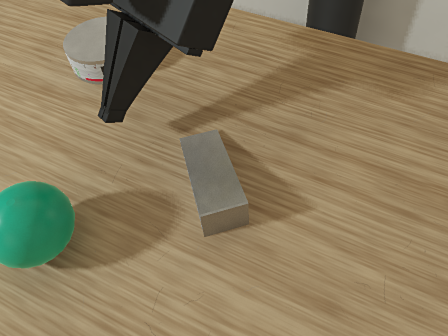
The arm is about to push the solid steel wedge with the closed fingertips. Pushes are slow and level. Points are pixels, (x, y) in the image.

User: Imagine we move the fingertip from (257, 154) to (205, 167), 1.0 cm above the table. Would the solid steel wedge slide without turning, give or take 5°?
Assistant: No
